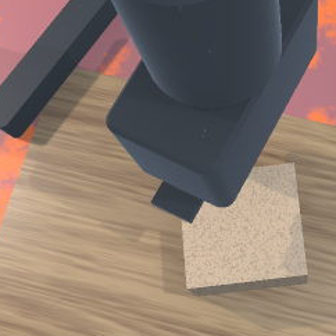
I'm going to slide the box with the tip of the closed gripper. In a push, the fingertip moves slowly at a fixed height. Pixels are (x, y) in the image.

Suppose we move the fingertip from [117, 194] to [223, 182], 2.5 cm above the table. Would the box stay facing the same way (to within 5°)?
No.
